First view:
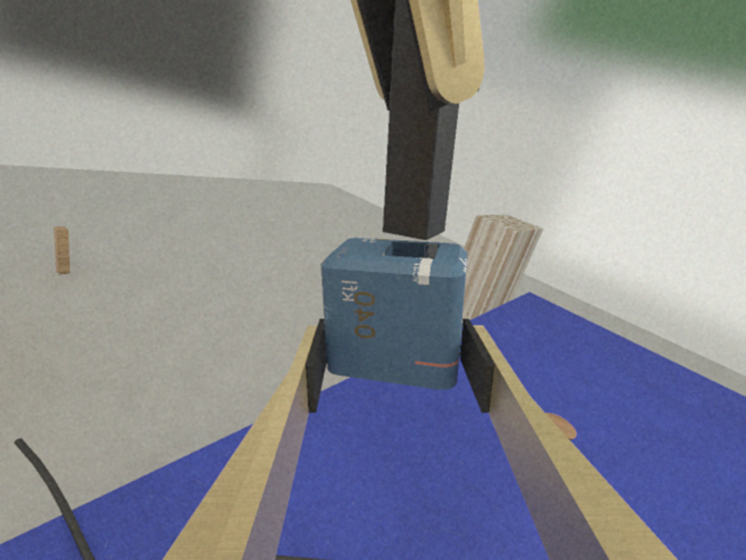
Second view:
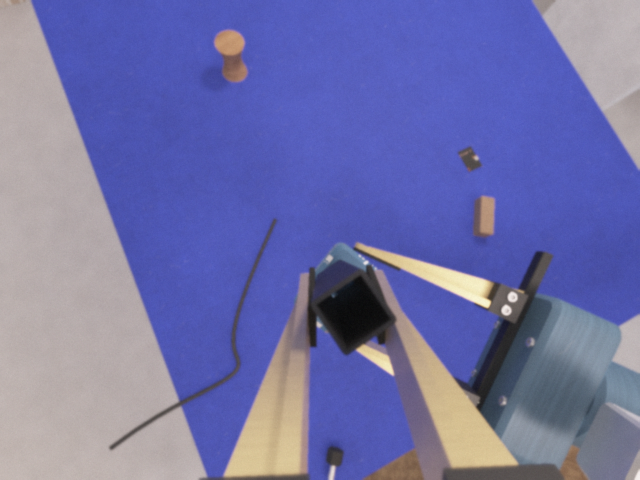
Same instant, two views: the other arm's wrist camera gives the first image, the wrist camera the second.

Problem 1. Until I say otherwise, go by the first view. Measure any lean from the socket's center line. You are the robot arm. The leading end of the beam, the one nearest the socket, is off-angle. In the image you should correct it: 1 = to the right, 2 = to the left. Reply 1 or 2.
1
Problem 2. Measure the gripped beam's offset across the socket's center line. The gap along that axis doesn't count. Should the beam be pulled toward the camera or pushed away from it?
pulled
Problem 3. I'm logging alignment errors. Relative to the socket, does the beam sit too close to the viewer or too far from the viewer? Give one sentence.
It sits too far from the viewer.
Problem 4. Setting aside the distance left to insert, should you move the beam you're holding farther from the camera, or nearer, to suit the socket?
Nearer
